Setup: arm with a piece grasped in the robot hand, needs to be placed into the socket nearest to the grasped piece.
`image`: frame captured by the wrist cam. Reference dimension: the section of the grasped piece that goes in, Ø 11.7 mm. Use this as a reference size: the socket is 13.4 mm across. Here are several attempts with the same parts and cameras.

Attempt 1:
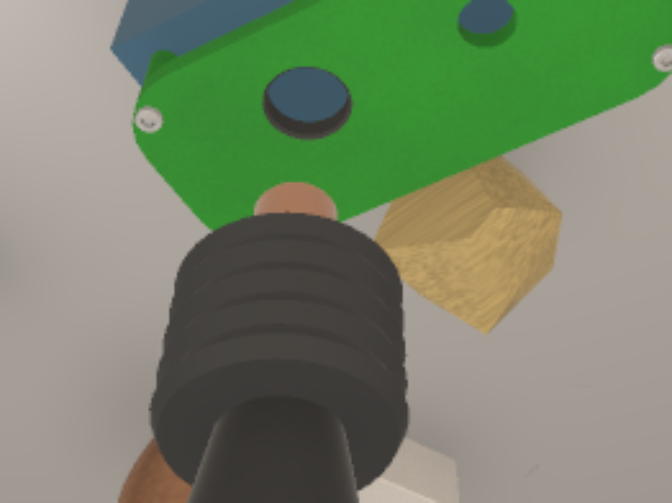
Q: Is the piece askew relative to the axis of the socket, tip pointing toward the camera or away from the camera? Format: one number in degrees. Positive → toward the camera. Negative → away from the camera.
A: 0
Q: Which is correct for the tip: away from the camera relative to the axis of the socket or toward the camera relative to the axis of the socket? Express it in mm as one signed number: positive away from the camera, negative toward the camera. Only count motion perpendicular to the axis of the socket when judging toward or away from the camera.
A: 0.0
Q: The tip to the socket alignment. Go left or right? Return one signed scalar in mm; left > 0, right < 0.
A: -0.6
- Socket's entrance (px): (307,104)

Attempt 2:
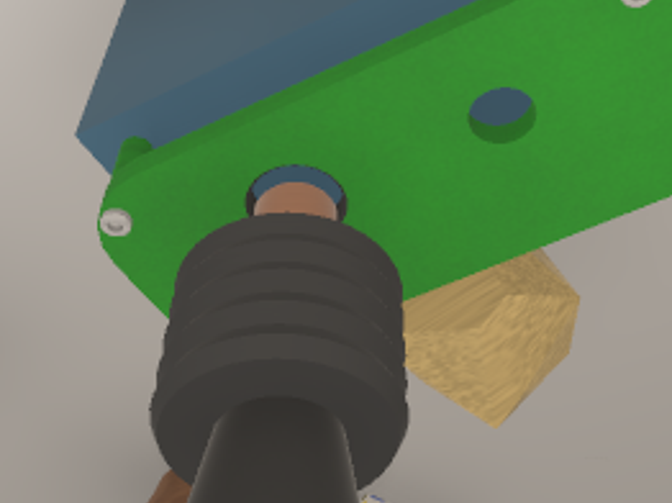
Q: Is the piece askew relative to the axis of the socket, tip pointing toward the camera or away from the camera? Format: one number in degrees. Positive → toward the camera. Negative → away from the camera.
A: 0
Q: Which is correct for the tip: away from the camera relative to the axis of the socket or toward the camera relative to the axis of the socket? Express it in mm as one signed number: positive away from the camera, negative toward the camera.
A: 0.0
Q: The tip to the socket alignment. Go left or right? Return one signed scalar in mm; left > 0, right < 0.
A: 0.0
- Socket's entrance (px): (296,204)

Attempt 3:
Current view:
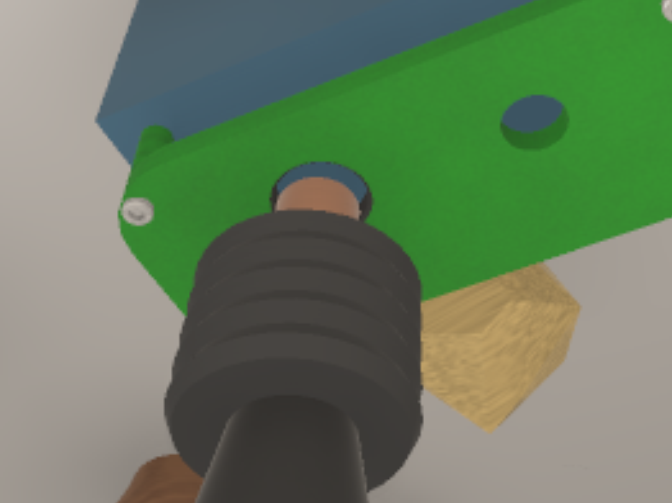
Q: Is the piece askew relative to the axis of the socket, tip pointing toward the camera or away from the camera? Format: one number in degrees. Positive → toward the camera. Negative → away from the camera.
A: 1
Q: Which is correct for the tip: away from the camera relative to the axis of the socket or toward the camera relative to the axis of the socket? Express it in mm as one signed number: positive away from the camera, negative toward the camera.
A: -0.1
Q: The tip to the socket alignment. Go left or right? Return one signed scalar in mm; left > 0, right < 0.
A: -0.4
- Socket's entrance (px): (321,201)

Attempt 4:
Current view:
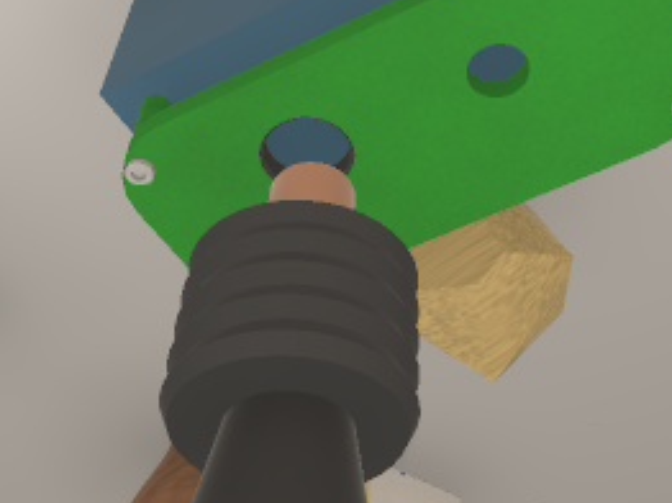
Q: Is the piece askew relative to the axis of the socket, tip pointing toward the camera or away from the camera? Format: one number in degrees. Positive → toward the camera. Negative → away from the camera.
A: 4
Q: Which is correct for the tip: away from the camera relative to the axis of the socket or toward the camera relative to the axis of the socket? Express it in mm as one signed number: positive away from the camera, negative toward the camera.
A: -5.1
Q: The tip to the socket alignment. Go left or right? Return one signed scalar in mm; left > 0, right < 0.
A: 1.2
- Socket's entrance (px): (307,155)

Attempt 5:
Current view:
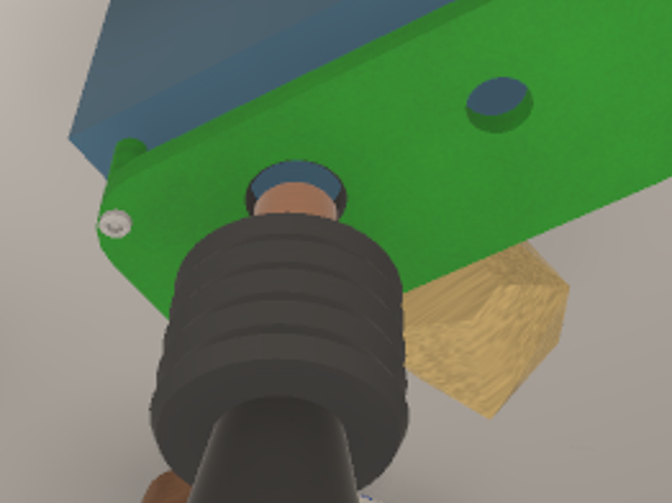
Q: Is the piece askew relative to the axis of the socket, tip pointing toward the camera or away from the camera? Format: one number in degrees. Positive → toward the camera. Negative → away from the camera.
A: 0
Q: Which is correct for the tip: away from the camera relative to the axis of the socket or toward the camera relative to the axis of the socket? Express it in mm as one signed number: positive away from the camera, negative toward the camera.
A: 0.1
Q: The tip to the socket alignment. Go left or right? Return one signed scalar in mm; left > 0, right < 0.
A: -0.1
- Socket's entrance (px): (296,200)

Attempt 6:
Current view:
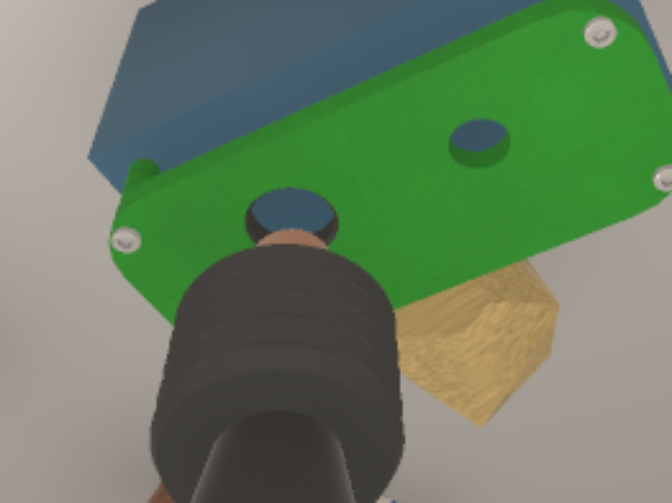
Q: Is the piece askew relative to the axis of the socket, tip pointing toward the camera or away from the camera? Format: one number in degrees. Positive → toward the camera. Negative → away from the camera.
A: -8
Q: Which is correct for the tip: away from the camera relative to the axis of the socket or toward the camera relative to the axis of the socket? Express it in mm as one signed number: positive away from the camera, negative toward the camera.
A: -2.3
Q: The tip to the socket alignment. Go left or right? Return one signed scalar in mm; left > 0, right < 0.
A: 0.4
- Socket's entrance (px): (291,223)

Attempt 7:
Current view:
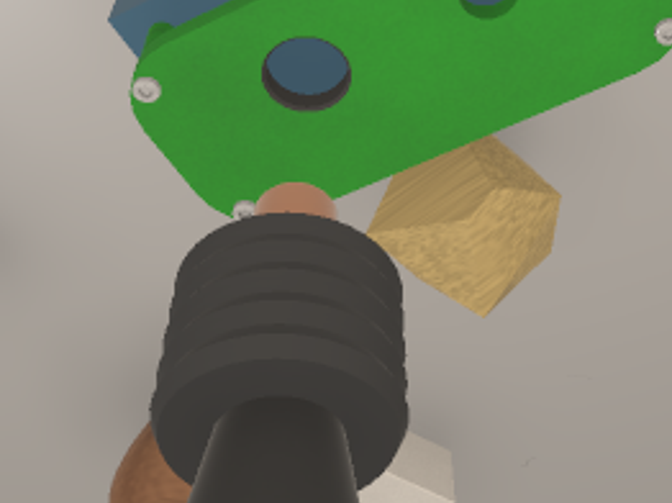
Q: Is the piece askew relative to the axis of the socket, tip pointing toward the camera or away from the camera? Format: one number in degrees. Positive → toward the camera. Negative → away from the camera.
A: 0
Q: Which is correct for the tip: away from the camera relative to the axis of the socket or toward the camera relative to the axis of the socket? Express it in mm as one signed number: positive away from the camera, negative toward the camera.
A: 4.6
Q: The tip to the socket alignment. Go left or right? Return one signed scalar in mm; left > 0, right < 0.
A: -0.1
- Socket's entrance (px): (306,75)

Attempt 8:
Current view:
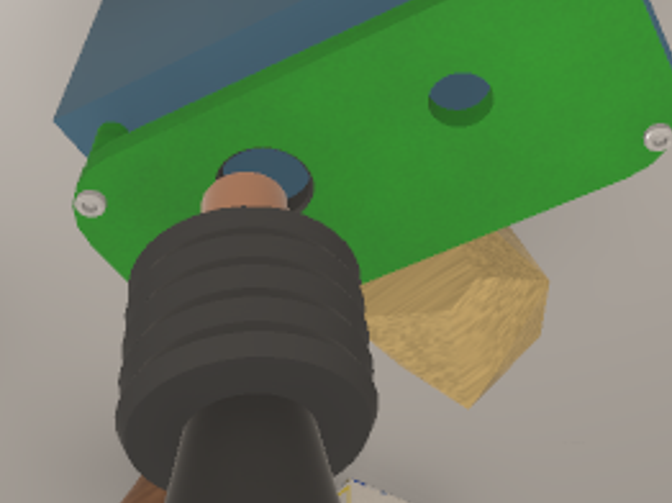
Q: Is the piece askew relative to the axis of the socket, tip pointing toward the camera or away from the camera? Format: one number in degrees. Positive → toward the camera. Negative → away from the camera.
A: 1
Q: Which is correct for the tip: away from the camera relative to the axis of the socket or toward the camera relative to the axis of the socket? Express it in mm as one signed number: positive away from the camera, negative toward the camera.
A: -3.5
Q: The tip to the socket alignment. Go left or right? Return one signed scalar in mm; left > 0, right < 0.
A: -2.5
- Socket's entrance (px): (264,186)
